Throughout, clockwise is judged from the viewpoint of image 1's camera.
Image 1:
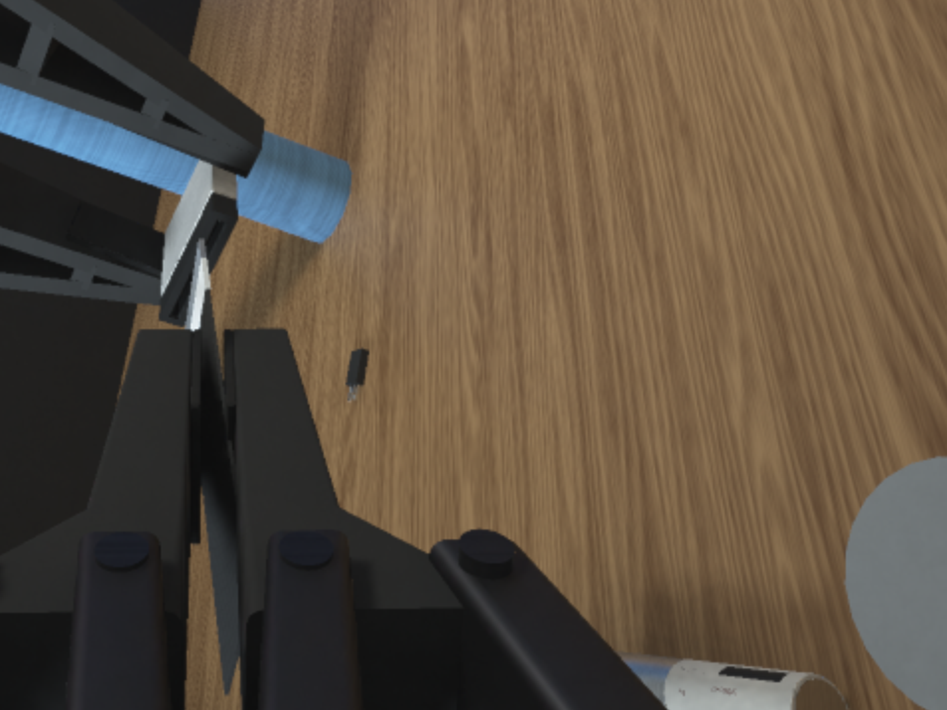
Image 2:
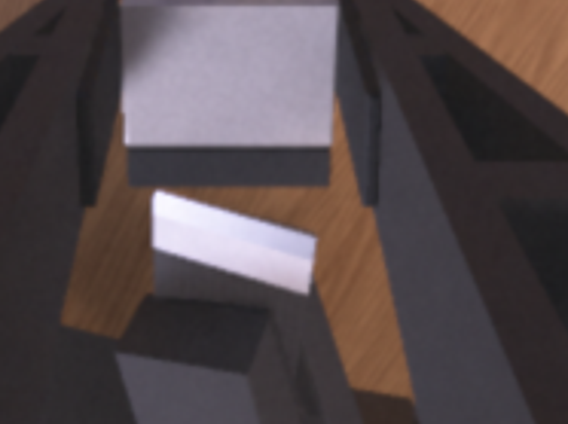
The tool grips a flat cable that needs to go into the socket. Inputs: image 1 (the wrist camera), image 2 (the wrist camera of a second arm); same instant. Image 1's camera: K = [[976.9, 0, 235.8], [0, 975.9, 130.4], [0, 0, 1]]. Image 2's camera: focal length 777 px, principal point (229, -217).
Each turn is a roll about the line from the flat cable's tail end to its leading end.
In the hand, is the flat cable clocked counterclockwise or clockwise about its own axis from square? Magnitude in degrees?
7 deg clockwise
